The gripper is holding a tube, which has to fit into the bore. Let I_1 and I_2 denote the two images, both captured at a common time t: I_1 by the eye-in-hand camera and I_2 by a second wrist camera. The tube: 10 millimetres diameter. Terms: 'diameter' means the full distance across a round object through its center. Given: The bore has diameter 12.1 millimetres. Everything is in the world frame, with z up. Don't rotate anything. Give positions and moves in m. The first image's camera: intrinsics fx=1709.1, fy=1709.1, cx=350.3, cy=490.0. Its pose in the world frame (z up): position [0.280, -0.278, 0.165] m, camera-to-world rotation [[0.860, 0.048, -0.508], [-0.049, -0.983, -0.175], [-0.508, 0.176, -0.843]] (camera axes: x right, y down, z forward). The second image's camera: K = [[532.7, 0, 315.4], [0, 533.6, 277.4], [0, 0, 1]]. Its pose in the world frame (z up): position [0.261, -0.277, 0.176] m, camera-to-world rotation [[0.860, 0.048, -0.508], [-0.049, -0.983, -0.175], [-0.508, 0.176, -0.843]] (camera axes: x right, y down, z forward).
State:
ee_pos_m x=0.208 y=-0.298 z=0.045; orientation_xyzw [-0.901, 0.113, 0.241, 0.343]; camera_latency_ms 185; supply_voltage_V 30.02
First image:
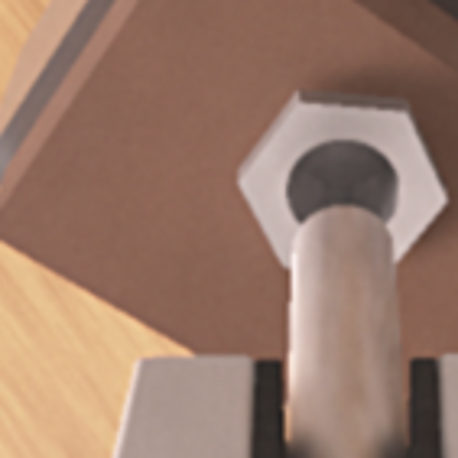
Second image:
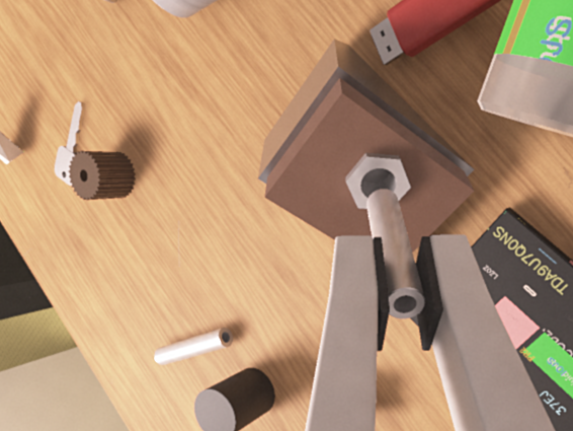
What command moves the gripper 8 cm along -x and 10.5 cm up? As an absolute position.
x=0.128 y=-0.298 z=0.150
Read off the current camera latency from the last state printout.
185 ms
